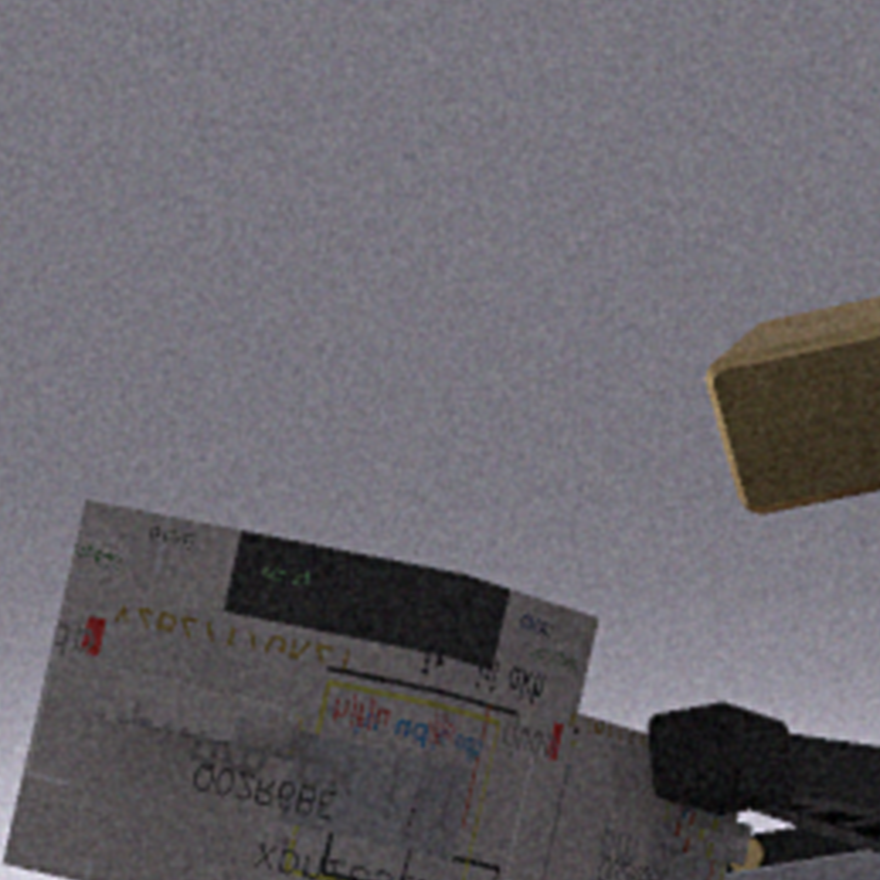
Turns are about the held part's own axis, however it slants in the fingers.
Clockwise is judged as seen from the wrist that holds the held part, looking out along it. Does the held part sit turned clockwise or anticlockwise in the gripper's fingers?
anticlockwise
